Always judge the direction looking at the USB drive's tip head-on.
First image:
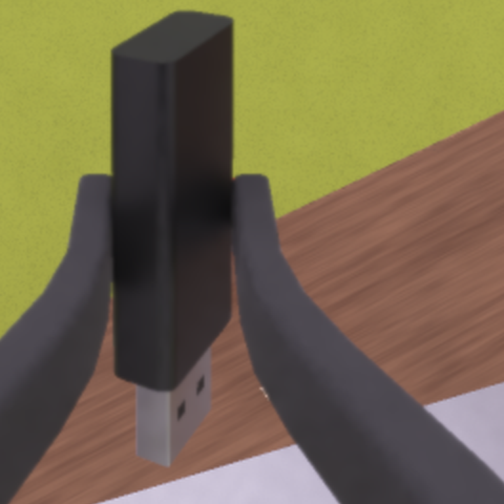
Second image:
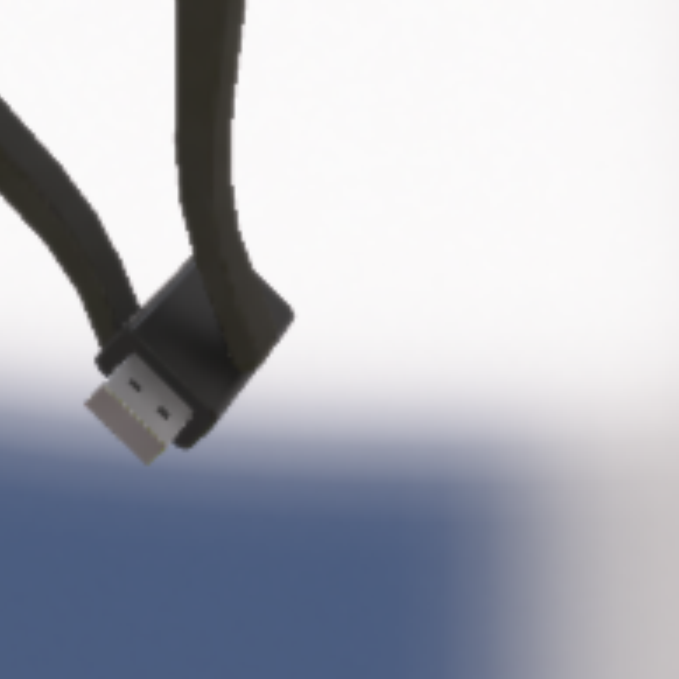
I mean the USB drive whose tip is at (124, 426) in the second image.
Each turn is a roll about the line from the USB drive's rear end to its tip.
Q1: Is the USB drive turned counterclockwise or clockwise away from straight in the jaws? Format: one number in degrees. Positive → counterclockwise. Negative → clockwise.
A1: 27
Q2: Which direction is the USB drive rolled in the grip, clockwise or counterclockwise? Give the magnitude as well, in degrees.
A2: 27 degrees counterclockwise
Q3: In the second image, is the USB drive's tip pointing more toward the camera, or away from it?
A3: Toward
